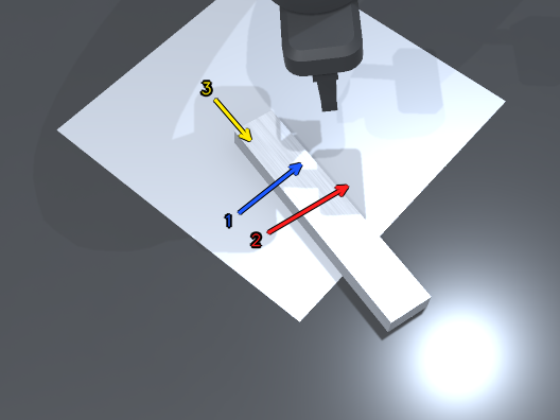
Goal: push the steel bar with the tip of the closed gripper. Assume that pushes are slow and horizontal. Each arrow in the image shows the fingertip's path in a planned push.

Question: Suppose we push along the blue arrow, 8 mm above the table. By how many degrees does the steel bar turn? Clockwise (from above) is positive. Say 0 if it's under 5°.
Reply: 20

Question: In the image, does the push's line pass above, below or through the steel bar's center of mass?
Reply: Above it

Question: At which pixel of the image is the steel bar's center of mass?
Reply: [326, 214]

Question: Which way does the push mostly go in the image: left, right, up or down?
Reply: right

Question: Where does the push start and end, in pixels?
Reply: From [239, 212] to [299, 165]
